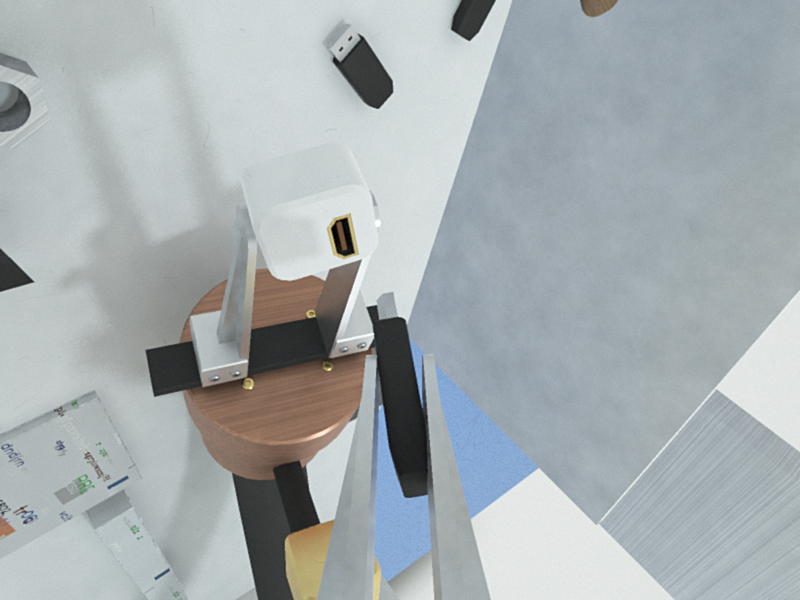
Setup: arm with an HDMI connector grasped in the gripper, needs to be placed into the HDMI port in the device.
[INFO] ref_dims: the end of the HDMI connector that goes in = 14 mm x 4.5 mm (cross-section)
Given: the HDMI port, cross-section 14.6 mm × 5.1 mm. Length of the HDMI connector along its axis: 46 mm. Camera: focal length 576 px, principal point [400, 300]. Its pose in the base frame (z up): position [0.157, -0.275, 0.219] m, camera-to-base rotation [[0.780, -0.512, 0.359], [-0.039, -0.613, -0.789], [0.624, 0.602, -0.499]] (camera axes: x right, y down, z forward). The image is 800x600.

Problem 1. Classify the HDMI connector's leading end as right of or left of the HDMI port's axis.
Right

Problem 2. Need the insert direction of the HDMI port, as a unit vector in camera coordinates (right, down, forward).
[-0.32, -0.74, 0.59]

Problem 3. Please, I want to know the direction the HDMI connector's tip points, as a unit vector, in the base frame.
[0.51, -0.03, -0.86]

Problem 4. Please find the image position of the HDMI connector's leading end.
[387, 310]

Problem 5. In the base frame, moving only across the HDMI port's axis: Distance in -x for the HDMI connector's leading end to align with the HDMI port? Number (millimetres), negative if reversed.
4.1

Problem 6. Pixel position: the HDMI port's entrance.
[342, 238]

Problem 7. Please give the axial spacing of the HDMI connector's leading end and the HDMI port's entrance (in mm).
26.6 mm

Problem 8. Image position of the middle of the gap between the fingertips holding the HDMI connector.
[400, 368]

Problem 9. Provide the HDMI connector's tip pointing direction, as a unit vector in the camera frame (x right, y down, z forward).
[-0.14, -0.76, 0.64]

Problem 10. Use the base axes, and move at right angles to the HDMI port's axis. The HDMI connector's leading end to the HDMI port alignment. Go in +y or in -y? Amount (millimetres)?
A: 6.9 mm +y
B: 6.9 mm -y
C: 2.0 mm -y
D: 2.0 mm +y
D

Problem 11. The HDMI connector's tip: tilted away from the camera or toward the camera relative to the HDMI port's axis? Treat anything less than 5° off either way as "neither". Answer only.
neither

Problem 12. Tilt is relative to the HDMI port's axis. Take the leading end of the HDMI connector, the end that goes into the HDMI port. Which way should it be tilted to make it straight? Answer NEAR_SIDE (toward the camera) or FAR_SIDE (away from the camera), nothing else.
NEAR_SIDE

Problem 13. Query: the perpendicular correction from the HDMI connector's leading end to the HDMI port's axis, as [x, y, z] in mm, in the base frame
[-4.1, 2.0, -1.5]

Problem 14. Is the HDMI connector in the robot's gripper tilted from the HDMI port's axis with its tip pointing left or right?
Right

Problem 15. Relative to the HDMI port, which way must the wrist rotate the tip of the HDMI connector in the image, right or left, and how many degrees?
Left, 10 degrees

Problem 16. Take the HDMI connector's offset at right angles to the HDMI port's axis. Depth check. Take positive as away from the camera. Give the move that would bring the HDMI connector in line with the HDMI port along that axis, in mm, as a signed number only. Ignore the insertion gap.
-2.7

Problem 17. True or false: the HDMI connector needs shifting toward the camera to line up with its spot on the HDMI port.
True

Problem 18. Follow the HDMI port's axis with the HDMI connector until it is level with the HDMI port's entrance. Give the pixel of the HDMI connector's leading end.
[358, 239]

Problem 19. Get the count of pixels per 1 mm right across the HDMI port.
3.6

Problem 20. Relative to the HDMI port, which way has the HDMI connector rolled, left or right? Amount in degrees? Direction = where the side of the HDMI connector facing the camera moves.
Left, 1°

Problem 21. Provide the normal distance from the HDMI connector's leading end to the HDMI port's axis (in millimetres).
4.8 mm
